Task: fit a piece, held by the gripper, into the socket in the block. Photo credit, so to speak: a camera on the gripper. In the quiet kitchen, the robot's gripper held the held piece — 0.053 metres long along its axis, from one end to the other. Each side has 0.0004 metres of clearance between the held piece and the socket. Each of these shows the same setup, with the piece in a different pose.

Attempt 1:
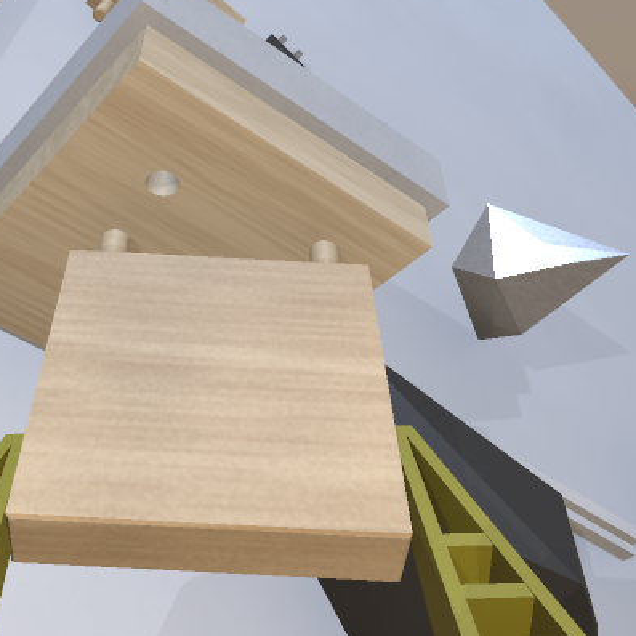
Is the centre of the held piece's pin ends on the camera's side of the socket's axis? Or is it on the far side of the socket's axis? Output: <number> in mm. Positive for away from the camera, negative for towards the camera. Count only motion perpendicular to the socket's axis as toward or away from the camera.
2.0

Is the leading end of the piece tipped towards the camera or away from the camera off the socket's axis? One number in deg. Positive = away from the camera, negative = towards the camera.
5

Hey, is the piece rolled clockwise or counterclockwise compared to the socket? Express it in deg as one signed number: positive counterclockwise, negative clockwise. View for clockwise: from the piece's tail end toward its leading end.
35

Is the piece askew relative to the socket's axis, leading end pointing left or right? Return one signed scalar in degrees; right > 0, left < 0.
-1

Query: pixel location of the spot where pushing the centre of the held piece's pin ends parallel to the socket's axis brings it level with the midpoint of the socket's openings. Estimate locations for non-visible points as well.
(219, 240)

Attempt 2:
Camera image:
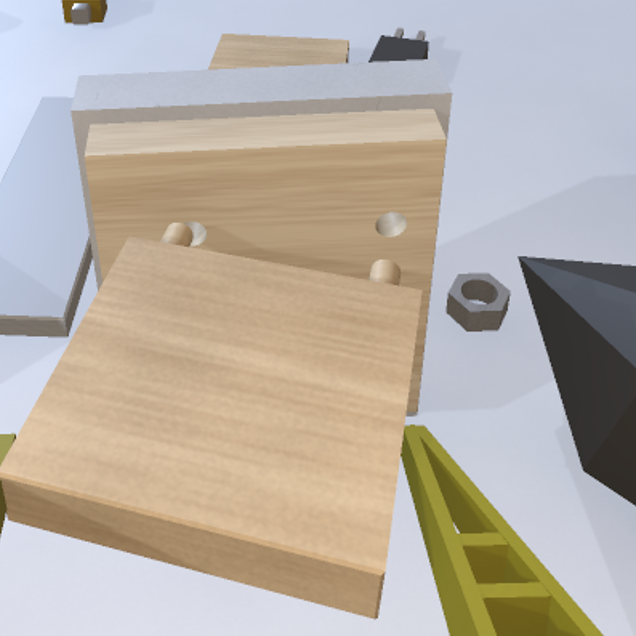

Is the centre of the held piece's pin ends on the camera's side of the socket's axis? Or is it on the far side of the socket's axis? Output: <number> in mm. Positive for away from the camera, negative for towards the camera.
-2.0

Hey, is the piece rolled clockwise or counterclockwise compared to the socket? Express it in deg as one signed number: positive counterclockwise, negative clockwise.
-2

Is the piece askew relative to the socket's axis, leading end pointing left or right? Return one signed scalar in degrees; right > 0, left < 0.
17

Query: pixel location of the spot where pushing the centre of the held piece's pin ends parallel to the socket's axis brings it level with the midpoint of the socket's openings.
(277, 221)

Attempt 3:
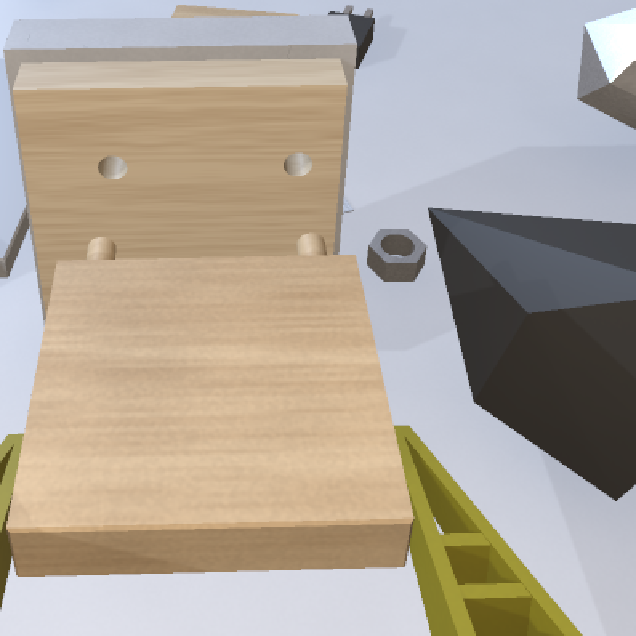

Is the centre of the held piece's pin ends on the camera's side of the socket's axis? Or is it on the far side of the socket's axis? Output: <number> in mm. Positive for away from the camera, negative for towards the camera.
0.0

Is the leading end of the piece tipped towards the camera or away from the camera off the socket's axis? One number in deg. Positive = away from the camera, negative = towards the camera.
0

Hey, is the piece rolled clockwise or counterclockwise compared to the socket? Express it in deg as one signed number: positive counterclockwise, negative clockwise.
0

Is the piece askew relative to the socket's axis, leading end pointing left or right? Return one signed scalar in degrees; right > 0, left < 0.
0

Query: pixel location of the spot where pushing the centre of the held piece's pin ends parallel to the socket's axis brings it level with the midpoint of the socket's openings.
(205, 166)

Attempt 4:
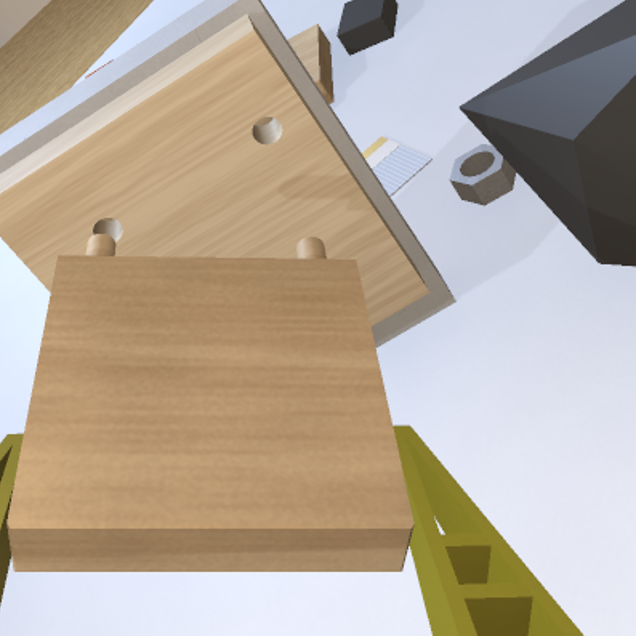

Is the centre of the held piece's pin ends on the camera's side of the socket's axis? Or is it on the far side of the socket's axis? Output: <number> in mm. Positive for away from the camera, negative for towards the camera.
3.8

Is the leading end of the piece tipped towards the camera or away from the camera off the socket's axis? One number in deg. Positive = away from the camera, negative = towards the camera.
-9

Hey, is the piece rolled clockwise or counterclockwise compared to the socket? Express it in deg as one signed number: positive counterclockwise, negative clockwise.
-35

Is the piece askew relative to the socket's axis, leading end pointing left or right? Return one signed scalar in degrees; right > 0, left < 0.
5

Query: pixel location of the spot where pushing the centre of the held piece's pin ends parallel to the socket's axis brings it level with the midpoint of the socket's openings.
(199, 198)

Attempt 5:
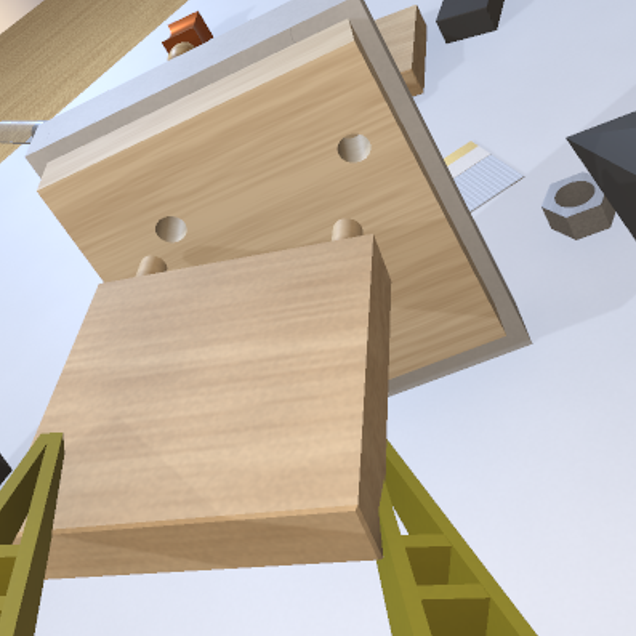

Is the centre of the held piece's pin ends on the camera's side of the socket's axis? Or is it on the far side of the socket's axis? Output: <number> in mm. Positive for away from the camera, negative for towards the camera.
7.2

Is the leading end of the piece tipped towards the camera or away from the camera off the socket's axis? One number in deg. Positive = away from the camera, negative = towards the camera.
-5

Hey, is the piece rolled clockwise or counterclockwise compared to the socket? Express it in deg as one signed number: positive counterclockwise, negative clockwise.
-7

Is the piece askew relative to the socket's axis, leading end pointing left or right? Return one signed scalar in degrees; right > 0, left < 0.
9

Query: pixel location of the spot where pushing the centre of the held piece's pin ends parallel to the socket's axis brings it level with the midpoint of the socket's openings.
(247, 225)

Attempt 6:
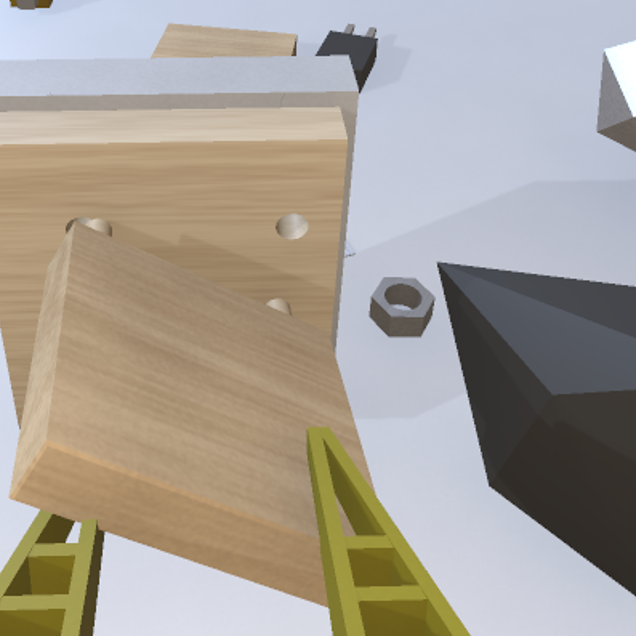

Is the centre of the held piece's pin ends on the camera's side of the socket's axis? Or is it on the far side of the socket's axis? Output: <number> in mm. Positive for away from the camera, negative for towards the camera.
8.2

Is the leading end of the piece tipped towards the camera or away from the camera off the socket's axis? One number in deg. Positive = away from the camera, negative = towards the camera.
8

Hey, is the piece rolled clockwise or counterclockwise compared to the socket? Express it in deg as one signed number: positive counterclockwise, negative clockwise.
-31

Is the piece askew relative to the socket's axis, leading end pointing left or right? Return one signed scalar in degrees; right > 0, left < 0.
-3

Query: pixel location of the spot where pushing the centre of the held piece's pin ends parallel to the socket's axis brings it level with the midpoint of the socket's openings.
(190, 266)
